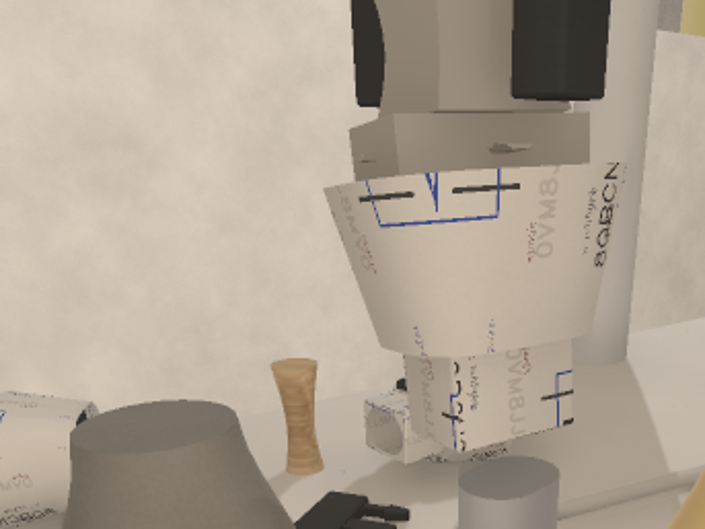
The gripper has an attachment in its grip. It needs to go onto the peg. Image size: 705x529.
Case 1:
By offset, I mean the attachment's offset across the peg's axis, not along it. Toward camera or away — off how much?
4.2 mm away from the camera.

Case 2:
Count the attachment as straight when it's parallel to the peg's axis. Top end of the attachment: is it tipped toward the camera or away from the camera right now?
away

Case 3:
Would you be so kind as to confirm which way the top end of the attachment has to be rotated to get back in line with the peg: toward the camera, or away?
Toward

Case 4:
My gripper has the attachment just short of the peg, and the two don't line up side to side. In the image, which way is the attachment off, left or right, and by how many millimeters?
Left, 4.0 mm

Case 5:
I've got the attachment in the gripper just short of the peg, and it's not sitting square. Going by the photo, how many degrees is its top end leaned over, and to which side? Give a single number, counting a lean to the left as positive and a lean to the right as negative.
5°
